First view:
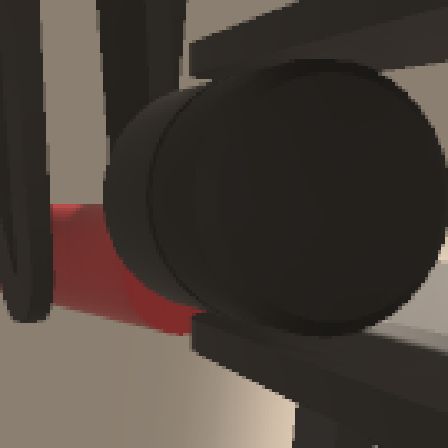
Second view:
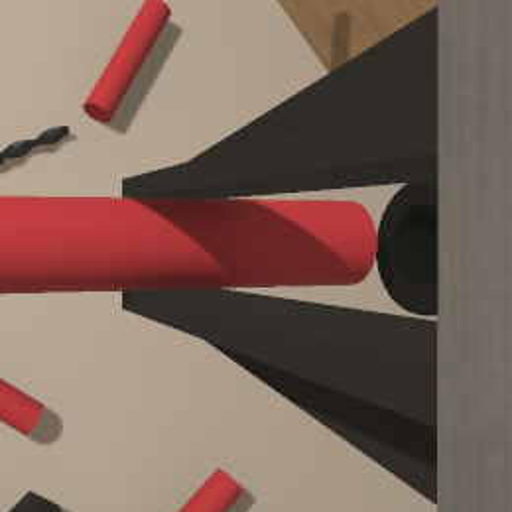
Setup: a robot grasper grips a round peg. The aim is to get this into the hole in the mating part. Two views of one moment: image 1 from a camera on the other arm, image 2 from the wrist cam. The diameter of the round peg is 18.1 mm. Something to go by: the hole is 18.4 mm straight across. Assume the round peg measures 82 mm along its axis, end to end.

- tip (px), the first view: (184, 269)
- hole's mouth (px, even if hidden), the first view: (210, 196)
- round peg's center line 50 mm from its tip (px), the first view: (70, 255)
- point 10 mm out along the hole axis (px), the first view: (184, 196)
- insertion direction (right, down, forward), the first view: [0.29, -0.04, -0.96]
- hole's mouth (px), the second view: (423, 245)
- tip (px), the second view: (348, 242)
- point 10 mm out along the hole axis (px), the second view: (383, 241)
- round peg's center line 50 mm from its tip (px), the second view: (128, 244)
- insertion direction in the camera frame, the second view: [0.96, 0.07, 0.28]
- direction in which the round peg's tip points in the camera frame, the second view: [0.96, 0.00, 0.28]
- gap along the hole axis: 10.7 mm
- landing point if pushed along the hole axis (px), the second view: (389, 246)
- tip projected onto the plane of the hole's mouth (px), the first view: (212, 273)
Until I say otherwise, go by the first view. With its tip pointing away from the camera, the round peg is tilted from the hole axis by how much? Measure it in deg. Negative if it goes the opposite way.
+4
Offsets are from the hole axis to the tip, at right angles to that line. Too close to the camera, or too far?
Too far.
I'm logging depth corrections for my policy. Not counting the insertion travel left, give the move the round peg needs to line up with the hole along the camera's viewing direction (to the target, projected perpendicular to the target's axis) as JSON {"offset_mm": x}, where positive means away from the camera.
{"offset_mm": -1.1}
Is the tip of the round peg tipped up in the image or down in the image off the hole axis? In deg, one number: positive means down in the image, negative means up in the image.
-1
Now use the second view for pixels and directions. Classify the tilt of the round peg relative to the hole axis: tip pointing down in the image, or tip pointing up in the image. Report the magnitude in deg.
up, 4 deg
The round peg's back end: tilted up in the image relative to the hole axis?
no
